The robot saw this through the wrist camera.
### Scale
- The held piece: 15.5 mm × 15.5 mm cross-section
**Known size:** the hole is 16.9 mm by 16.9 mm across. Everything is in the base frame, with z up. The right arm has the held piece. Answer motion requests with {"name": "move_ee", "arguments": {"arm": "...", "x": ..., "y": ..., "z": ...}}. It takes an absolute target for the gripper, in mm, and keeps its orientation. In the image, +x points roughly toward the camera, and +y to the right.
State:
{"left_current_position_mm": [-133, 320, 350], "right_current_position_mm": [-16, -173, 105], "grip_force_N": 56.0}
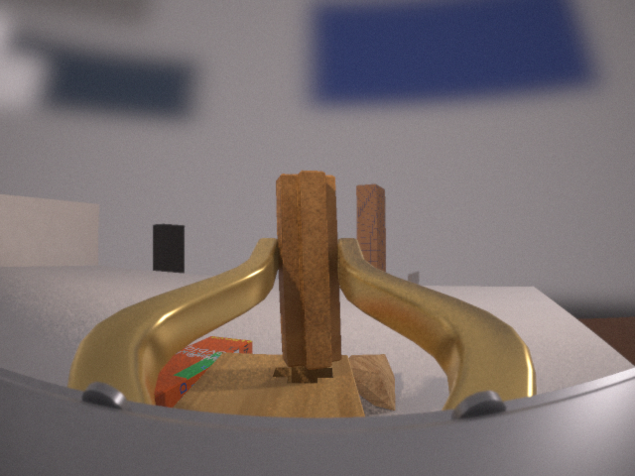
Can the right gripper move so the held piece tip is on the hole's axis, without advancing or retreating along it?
{"name": "move_ee", "arguments": {"arm": "right", "x": -17, "y": -175, "z": 105}}
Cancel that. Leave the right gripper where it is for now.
{"name": "move_ee", "arguments": {"arm": "right", "x": -16, "y": -173, "z": 105}}
